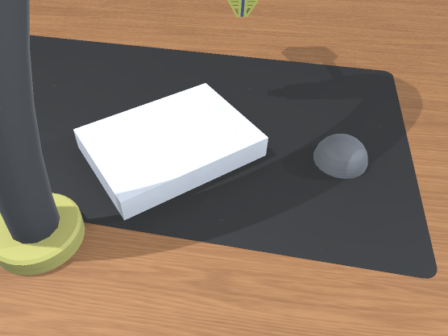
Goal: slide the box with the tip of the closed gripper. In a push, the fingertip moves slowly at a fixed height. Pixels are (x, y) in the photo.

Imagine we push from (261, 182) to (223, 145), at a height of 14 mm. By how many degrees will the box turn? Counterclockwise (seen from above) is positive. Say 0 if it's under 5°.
13
